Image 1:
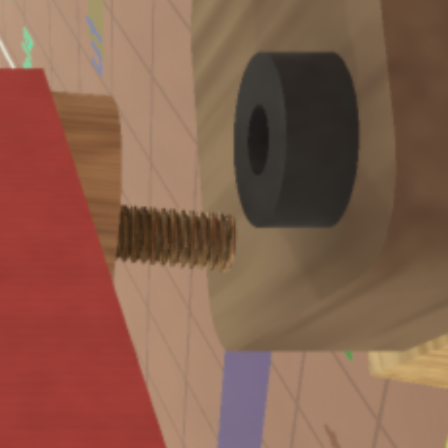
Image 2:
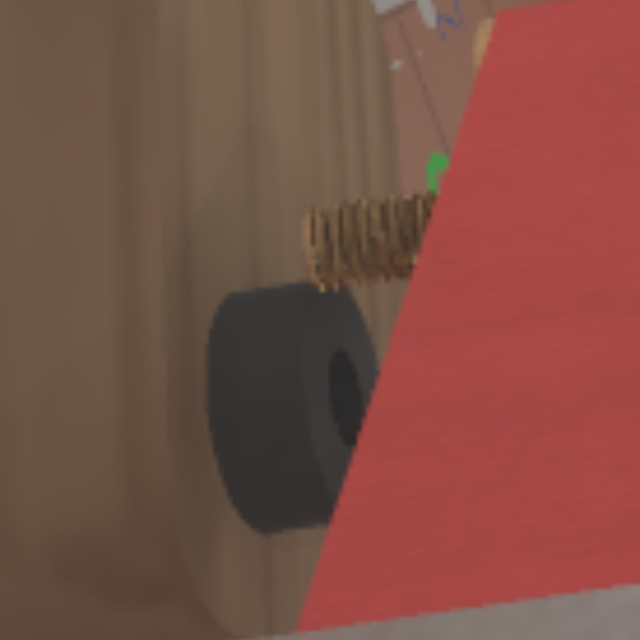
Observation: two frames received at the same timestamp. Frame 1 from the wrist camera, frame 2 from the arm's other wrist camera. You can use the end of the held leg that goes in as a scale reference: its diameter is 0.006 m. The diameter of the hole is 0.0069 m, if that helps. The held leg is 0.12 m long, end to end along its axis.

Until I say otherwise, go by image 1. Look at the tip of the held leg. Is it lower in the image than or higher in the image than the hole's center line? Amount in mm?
lower, 10.1 mm
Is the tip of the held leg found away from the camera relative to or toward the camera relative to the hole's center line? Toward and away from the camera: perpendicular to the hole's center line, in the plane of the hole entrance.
away
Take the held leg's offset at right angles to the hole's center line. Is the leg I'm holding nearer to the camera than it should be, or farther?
It's farther than it should be.
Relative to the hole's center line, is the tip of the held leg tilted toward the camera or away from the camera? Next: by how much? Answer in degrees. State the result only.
toward, 2°
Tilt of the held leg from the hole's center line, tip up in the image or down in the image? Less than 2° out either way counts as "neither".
down
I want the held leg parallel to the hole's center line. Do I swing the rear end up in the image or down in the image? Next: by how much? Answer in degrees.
down, 5°
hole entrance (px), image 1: (258, 140)
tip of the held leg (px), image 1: (229, 242)
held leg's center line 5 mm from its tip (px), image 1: (179, 238)
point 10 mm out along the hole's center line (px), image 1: (154, 140)
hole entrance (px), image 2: (346, 398)
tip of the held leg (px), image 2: (314, 249)
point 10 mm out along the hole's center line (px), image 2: (486, 376)
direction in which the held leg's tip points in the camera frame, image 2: [-0.99, 0.13, -0.01]
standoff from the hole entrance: 1.2 mm
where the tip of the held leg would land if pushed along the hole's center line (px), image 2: (297, 252)
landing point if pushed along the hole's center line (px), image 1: (240, 242)
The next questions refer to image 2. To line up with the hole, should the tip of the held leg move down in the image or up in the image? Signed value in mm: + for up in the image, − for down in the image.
-10.2
